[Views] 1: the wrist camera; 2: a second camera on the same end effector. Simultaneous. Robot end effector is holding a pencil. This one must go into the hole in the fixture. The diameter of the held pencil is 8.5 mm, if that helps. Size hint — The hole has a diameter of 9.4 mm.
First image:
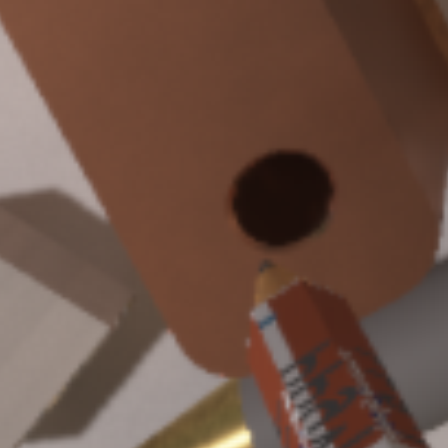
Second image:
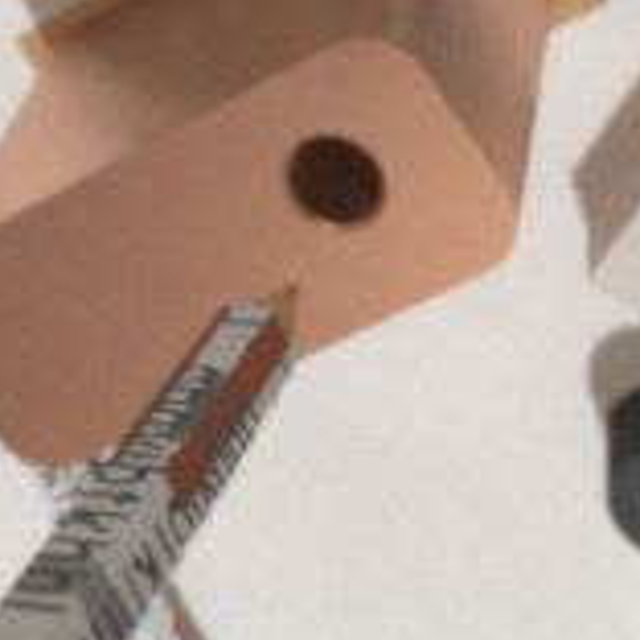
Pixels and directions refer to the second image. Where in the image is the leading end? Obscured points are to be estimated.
(293, 289)
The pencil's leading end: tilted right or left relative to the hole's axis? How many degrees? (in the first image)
15° left
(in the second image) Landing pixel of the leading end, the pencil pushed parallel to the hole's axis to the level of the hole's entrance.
(329, 177)
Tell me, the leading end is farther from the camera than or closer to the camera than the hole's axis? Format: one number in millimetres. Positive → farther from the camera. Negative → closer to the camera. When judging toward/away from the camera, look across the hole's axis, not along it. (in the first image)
-0.5
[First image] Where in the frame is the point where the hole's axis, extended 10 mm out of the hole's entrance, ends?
(269, 237)
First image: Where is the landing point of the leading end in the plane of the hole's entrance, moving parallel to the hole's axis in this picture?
(289, 197)
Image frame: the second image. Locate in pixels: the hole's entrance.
(333, 183)
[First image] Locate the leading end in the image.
(265, 264)
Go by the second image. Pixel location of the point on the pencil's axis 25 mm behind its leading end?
(221, 395)
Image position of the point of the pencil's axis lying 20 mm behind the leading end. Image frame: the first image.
(305, 346)
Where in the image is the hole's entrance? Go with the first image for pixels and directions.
(282, 201)
